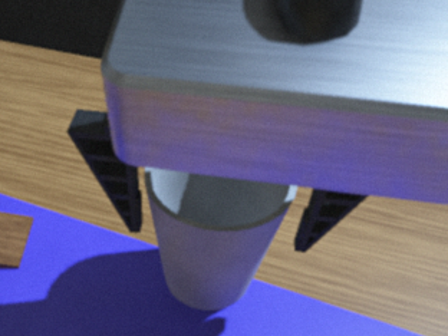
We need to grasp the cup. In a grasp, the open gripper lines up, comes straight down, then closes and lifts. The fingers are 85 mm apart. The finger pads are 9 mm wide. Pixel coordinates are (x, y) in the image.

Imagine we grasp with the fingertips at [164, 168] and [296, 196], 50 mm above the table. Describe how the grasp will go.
It slips out as the fingers close.
